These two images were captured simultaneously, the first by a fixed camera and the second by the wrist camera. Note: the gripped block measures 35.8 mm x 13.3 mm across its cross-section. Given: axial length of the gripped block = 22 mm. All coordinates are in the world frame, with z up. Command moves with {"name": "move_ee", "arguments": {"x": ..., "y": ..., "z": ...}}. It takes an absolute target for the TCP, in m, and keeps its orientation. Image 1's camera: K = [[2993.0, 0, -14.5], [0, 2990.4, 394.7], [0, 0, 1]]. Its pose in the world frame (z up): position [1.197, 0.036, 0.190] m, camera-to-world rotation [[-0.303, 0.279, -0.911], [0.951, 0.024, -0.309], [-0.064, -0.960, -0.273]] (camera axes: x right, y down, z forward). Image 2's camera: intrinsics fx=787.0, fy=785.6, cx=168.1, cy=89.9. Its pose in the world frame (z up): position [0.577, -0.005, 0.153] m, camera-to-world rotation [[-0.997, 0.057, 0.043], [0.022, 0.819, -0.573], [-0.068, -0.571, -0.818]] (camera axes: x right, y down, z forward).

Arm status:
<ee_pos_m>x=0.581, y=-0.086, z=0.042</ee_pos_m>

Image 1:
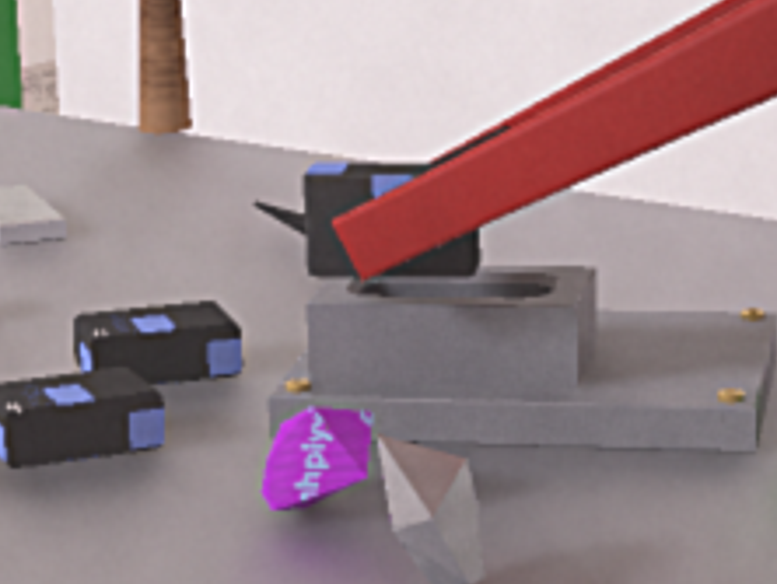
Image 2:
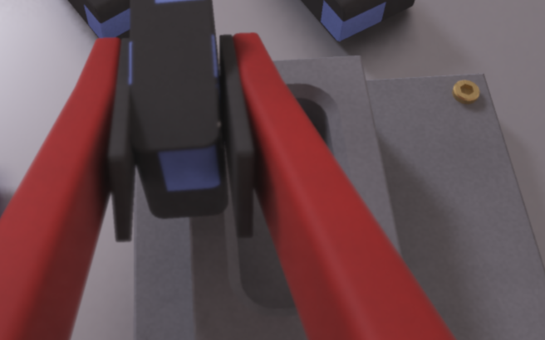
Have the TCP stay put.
{"name": "move_ee", "arguments": {"x": 0.581, "y": -0.086, "z": 0.042}}
